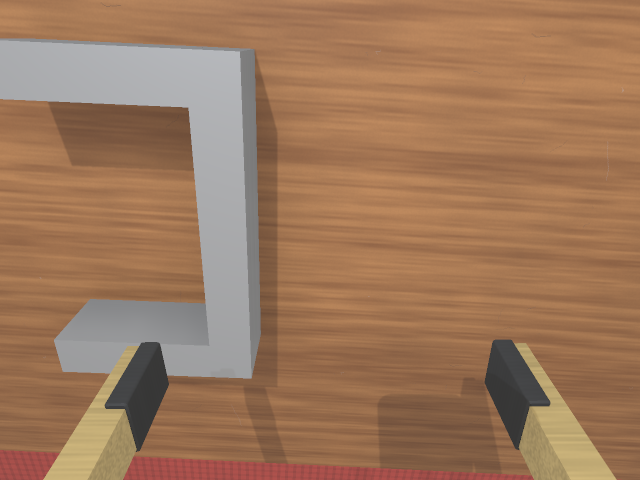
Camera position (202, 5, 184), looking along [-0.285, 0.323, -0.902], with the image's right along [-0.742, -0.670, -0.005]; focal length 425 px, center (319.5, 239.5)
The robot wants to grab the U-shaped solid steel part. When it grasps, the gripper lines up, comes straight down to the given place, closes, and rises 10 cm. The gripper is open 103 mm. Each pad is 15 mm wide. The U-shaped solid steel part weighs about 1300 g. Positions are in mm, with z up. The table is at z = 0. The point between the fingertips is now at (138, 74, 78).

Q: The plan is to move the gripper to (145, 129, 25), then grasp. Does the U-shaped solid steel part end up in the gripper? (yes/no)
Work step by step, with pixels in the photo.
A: Open fingertips: (124, 344) and (343, 343)
Their height above the table: 25 mm
Way in: a finger hits the U-shaped solid steel part at (112, 341).
Answer: no
